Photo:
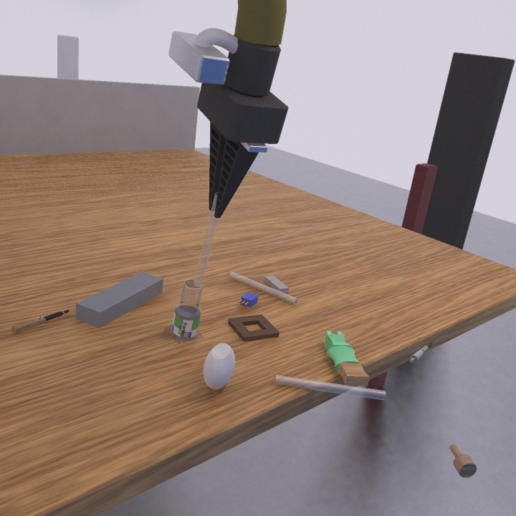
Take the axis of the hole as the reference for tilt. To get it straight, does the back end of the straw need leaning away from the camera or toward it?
Away from the camera
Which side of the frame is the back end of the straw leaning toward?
Right
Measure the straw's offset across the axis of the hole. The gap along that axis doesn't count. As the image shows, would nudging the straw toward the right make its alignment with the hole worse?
Yes
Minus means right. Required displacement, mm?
5.1 mm
